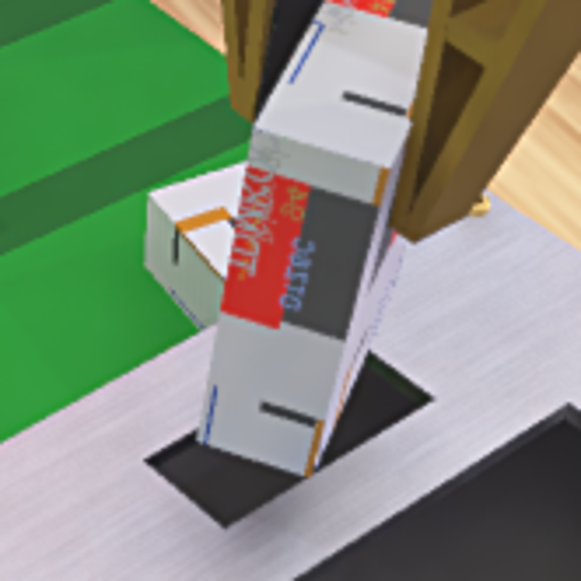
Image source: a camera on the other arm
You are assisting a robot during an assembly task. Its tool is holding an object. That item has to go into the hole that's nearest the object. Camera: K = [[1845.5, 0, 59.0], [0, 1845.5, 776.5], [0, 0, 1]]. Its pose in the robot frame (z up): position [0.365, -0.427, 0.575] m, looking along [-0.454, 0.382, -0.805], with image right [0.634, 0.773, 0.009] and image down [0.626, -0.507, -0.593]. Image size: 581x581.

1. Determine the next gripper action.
Swing the object's top 4° left, pivoting on its bottom. Roll it 29° clockwise, as seen from its top. Shift the object 2.7 mm toward the camera. Then push it straight in.
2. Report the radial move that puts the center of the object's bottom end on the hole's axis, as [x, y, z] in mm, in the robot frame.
[2.0, -1.8, 0.0]
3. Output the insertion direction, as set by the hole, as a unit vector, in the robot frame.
[0.00, 0.00, -1.00]
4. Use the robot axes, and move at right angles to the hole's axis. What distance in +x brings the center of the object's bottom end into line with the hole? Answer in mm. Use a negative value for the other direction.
2.0
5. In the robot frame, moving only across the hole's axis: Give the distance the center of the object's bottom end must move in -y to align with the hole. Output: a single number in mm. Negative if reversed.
1.8
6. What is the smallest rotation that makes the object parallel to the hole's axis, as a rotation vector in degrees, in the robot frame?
[2, -3, 0]
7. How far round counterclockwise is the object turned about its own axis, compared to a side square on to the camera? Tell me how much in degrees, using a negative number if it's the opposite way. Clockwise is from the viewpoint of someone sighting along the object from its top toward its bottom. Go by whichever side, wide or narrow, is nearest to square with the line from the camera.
-8
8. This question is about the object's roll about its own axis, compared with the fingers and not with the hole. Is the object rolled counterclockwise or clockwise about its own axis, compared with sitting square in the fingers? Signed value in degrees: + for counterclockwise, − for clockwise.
29
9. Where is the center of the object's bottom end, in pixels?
x=298, y=365
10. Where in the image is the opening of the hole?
x=291, y=429
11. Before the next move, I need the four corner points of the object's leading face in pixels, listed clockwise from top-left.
x=286, y=263, x=392, y=296, x=311, y=478, x=196, y=440
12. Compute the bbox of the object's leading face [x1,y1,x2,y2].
[196, 263, 392, 478]
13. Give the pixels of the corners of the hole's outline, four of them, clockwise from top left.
x=142, y=460, x=352, y=337, x=436, y=399, x=224, y=529
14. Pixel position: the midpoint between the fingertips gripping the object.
x=346, y=160
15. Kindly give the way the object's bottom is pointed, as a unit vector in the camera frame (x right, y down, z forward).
[-0.07, 0.58, 0.81]
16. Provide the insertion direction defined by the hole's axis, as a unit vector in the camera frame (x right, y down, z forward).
[-0.01, 0.59, 0.81]
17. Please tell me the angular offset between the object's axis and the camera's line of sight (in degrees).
49°
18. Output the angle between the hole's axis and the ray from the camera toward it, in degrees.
48°
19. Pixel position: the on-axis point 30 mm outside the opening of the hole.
x=316, y=264
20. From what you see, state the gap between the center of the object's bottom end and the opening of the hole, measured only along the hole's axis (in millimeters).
9.8 mm
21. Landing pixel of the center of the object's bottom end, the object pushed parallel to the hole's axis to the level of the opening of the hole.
x=290, y=416
